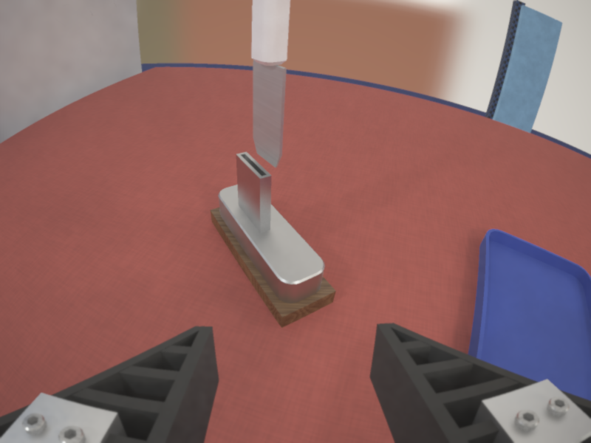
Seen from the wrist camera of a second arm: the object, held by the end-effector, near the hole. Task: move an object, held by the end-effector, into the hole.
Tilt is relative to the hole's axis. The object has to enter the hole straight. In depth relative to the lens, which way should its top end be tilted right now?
Away from the lens
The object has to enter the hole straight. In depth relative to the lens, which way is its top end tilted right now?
Toward the lens
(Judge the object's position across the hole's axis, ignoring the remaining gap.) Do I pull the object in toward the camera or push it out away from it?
Pull it in toward the camera, 3 mm.
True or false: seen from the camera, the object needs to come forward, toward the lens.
True
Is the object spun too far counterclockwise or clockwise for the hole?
Counterclockwise
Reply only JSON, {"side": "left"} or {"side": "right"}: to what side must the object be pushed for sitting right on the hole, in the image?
{"side": "left"}
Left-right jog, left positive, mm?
7 mm
